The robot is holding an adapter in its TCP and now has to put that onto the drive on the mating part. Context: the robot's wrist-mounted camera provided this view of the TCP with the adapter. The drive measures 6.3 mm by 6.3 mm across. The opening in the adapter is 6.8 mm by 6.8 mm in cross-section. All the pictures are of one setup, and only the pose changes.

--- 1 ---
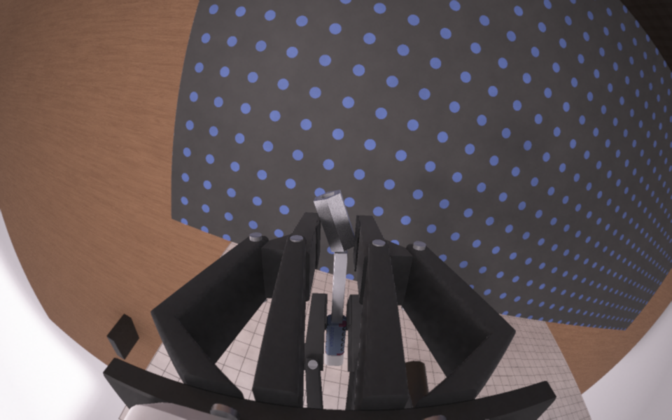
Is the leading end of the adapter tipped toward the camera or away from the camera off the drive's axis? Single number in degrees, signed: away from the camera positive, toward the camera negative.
1

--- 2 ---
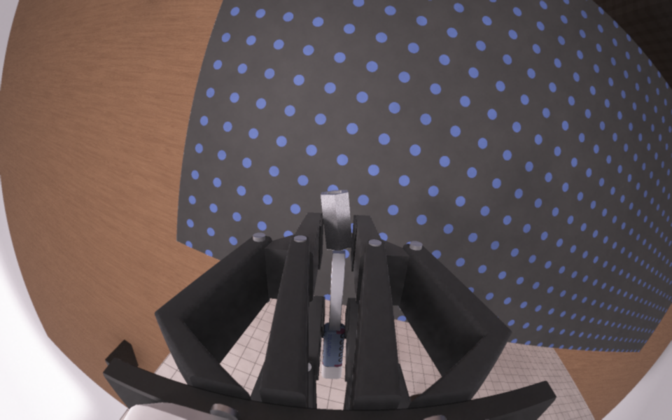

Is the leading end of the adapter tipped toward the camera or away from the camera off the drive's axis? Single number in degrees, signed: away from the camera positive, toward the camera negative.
5

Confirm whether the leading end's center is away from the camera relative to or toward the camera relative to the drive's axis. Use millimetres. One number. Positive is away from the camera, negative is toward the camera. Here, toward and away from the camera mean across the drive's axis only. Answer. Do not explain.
0.1

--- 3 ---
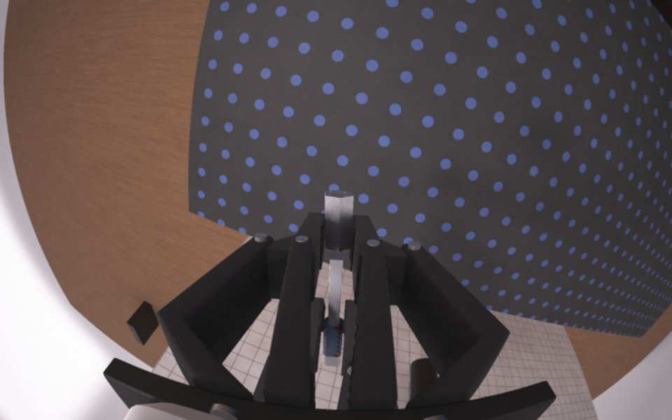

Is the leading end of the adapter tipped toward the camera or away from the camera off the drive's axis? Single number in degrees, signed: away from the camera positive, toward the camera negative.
0

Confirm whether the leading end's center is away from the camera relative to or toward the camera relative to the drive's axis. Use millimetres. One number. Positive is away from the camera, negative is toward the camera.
1.2
